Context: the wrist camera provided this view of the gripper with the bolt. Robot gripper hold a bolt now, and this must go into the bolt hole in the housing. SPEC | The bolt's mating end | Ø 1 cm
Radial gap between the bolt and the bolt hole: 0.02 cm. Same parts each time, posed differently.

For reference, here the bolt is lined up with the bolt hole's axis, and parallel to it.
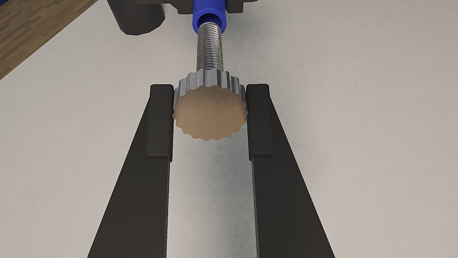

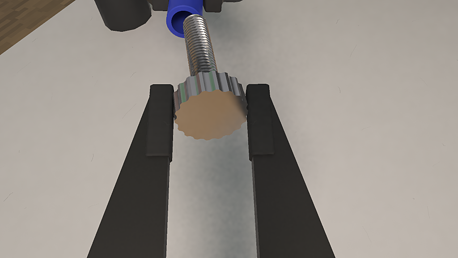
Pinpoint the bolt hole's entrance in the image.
(184,22)
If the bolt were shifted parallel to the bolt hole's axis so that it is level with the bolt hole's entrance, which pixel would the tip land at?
(194,23)

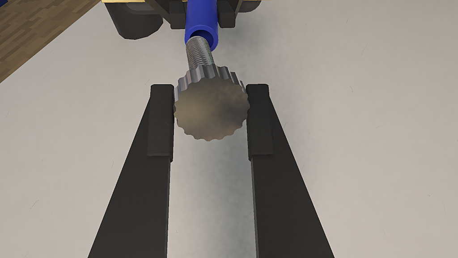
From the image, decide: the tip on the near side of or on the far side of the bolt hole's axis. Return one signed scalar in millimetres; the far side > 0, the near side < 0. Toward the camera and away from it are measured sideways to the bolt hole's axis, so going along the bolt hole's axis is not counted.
0.2
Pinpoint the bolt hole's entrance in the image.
(201,40)
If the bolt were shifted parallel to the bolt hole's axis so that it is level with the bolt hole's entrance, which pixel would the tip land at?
(197,40)

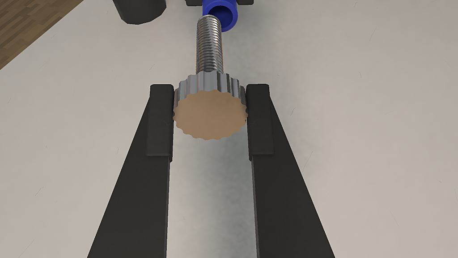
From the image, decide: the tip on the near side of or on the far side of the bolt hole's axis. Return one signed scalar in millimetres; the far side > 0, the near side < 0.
1.3
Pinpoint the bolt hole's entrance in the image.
(220,17)
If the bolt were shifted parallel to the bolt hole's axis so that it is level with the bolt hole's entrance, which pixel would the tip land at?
(208,20)

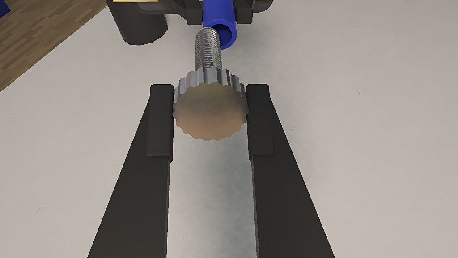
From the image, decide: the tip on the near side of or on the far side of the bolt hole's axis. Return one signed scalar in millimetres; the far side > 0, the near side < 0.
-0.4
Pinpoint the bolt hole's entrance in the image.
(219,35)
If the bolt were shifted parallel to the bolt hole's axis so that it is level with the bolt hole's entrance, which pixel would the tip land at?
(207,34)
